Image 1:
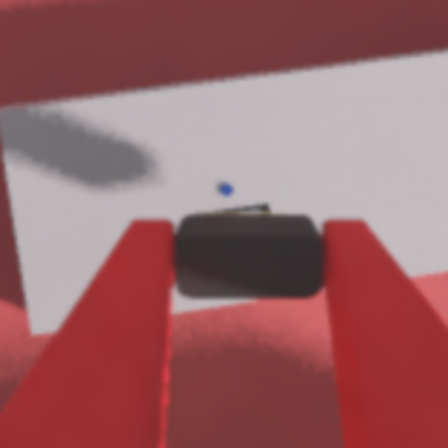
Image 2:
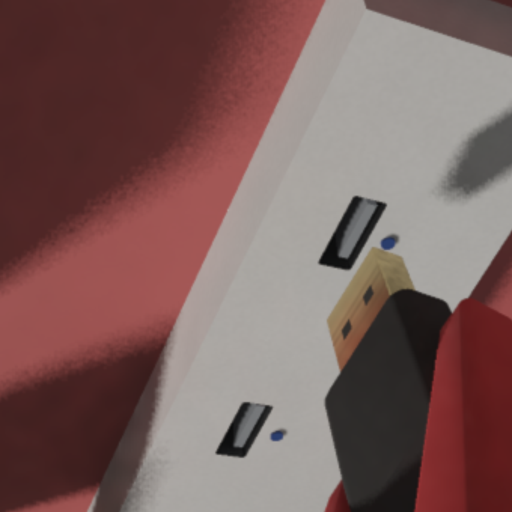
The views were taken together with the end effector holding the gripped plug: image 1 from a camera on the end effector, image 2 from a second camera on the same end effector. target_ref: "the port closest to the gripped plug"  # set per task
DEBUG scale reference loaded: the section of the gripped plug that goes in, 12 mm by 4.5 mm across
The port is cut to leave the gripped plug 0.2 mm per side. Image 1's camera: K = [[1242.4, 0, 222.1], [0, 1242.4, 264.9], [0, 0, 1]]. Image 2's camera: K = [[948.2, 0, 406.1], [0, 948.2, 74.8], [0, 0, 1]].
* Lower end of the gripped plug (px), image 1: (244, 228)
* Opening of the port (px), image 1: (230, 224)
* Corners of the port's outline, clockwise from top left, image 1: (187, 214), (269, 202), (273, 234), (192, 246)
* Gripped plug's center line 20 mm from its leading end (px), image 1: (247, 252)
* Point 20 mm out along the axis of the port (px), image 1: (254, 244)
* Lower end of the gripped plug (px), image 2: (363, 288)
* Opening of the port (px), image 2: (352, 234)
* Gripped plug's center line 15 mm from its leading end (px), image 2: (391, 371)
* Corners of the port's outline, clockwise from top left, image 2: (353, 195), (388, 203), (350, 271), (316, 264)
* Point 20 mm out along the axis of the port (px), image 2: (374, 352)
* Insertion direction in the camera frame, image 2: [-0.18, -0.54, 0.82]
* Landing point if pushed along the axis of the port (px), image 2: (354, 238)
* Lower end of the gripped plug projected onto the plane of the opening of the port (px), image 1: (234, 219)

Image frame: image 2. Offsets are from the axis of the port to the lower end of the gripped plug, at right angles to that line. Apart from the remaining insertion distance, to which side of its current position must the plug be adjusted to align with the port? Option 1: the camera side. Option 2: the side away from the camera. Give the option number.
1

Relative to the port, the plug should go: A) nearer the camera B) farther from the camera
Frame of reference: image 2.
A

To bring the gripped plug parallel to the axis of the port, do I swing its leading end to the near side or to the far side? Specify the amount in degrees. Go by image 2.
Near side, 7 degrees

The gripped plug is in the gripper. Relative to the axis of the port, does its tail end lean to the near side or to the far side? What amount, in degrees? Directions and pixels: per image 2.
Near side, 7 degrees

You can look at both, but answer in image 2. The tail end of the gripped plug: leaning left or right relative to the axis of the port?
Right

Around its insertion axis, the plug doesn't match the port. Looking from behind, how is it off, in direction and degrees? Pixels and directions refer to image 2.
Clockwise by 7°

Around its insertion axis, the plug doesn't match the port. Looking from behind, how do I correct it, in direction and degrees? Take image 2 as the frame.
Counter-clockwise by 7°
